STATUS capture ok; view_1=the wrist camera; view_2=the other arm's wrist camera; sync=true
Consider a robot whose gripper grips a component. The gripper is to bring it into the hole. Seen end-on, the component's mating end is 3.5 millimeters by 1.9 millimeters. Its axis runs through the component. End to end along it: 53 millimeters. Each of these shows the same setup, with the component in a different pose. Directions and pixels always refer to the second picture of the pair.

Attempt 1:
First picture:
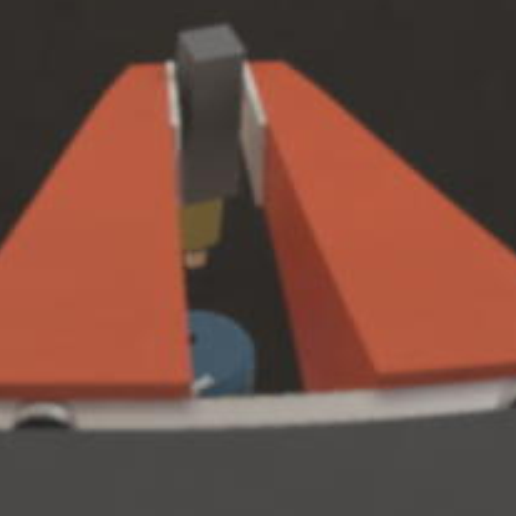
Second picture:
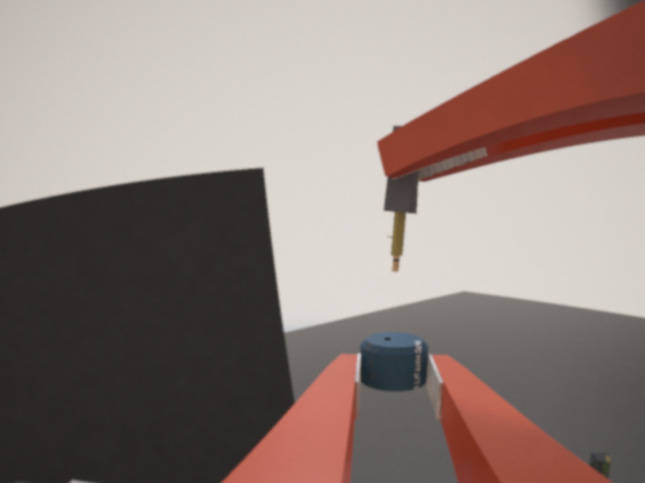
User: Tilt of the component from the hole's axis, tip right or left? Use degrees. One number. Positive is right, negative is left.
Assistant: -4

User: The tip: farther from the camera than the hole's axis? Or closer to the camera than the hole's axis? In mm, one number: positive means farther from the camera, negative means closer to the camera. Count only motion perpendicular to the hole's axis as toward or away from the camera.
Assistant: -0.3

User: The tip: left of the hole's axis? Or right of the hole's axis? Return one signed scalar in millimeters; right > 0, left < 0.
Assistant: 2.3

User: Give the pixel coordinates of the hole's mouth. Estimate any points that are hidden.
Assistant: [387, 338]

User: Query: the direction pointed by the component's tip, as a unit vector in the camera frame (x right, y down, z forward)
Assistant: [-0.08, 0.96, 0.27]

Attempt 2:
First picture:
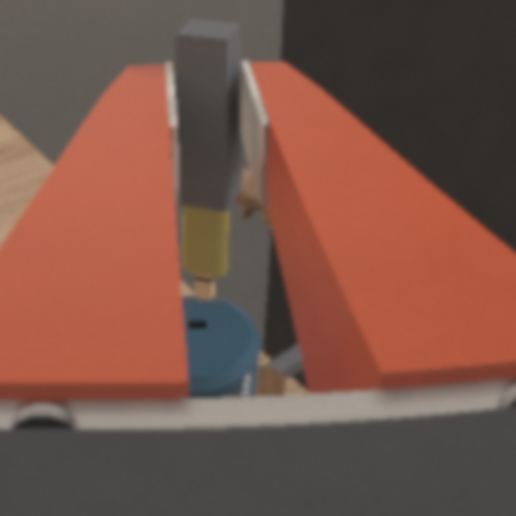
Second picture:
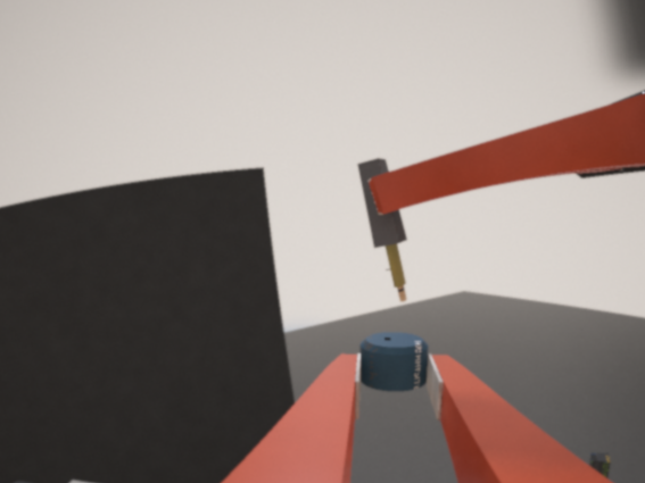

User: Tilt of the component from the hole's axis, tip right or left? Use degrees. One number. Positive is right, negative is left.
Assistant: 13

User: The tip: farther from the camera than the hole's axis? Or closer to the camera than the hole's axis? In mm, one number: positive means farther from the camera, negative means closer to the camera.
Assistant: 1.1

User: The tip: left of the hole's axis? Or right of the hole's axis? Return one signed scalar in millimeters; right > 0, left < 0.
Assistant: 5.6

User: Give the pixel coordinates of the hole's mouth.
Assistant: [387, 338]

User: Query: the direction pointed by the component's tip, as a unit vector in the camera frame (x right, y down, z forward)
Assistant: [0.23, 0.94, 0.24]

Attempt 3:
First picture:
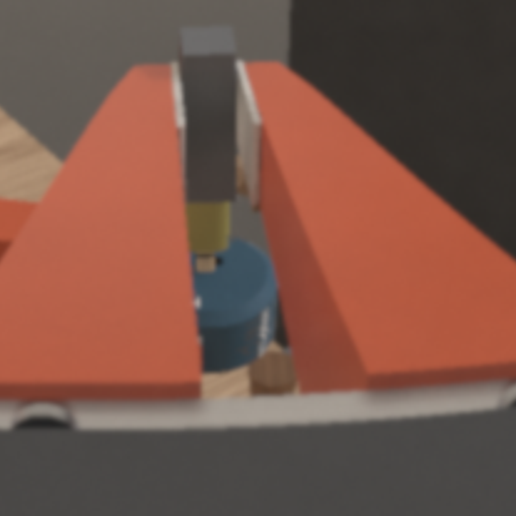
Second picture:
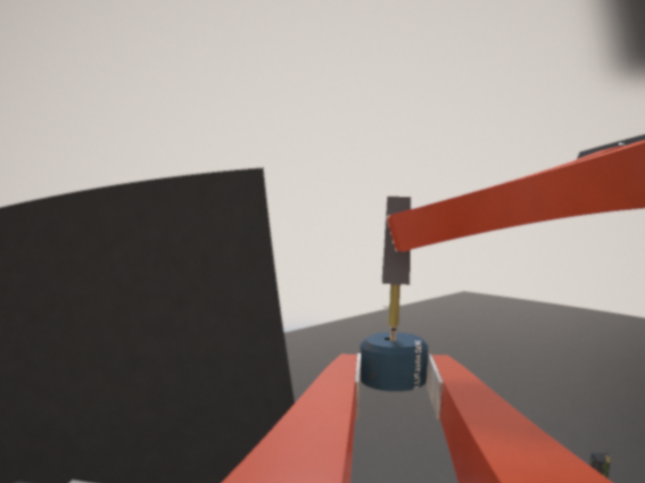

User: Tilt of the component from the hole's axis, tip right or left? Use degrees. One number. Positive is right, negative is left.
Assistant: -1

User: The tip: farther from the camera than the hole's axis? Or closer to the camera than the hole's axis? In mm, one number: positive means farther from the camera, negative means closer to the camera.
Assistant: -1.6

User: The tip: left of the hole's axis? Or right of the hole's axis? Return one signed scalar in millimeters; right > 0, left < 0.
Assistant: 2.0

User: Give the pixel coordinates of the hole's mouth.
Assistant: [387, 338]

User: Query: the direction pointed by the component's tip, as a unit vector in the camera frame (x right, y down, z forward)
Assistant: [-0.03, 0.96, 0.26]

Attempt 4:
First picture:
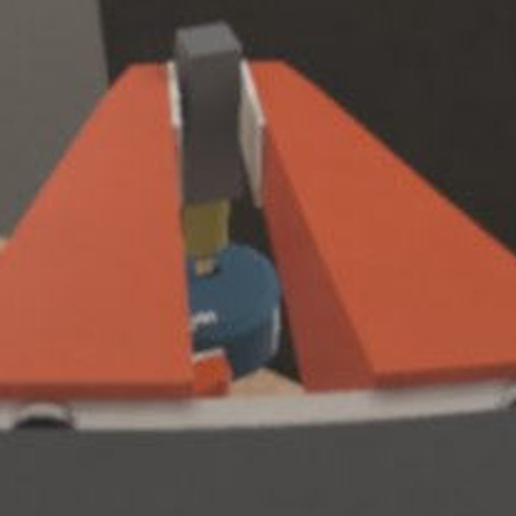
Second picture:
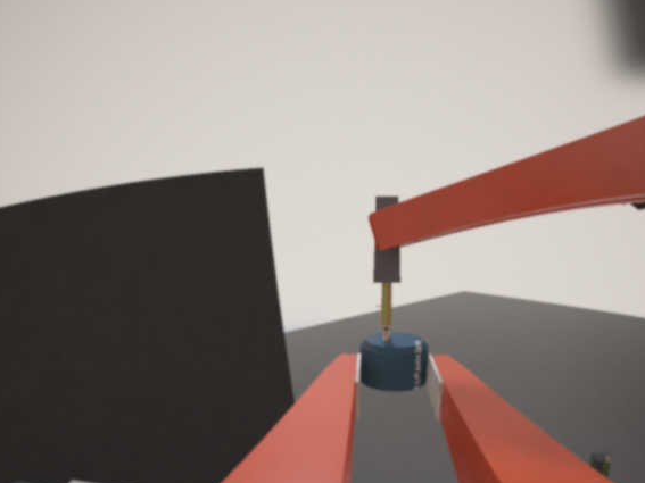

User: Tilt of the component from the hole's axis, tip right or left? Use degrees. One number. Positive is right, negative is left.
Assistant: 0

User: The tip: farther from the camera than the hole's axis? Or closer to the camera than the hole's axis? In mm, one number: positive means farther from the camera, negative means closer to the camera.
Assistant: -1.2

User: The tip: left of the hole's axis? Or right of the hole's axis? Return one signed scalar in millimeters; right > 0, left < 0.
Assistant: -0.6

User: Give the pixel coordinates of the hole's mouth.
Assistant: [387, 338]

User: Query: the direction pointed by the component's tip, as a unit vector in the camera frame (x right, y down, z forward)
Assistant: [0.00, 0.98, 0.22]

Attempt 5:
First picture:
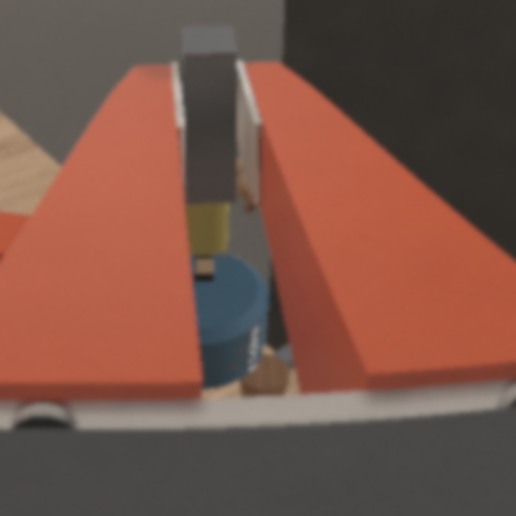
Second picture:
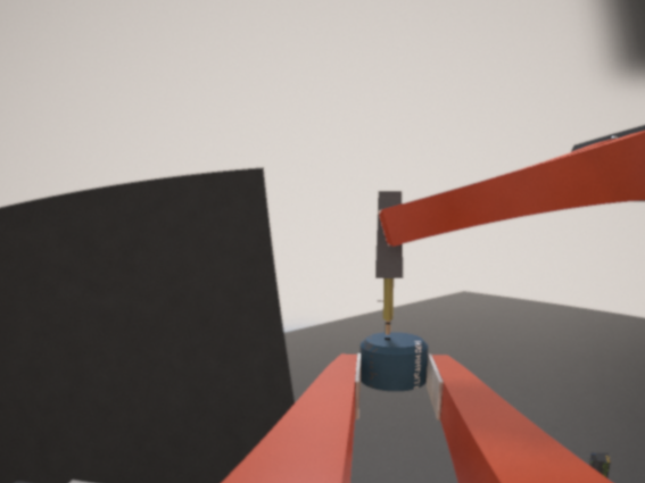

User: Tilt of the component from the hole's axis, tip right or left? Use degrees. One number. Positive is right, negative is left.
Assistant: 0

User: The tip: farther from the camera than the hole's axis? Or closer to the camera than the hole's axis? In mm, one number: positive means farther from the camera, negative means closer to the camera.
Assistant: 0.0

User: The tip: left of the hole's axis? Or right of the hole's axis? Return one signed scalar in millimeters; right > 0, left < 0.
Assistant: 0.0

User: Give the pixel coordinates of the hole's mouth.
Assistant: [387, 338]

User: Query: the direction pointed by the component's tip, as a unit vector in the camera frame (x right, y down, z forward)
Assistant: [0.00, 0.96, 0.26]

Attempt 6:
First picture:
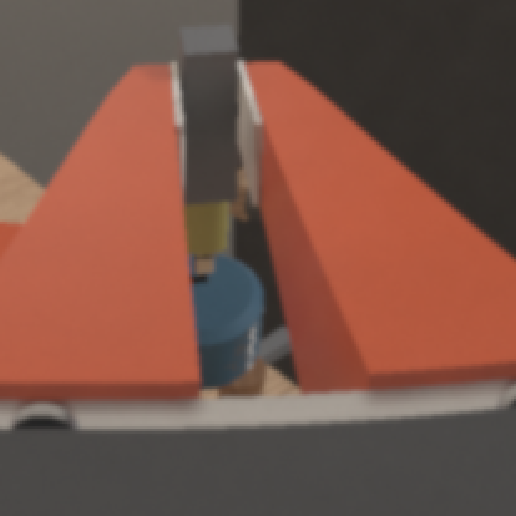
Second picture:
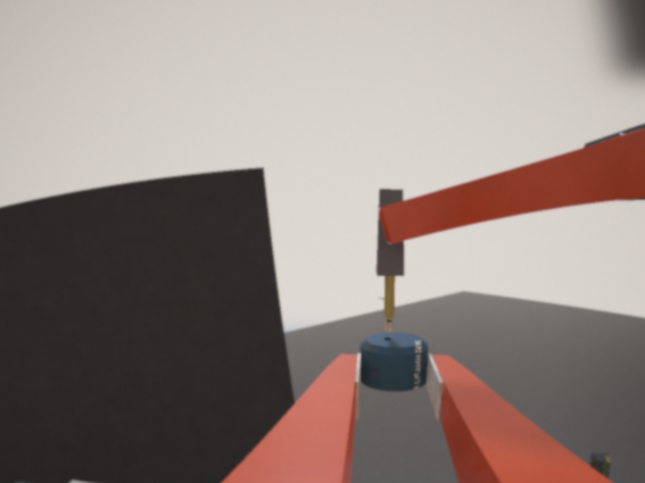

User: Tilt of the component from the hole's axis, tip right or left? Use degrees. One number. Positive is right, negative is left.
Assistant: 0

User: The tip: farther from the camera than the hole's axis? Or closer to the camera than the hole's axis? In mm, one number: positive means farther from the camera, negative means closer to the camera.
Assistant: 1.0

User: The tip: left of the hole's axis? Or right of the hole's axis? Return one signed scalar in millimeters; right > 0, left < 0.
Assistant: 0.4

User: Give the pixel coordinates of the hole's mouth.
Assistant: [387, 338]

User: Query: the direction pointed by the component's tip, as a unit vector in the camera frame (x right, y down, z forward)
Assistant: [0.00, 0.96, 0.26]
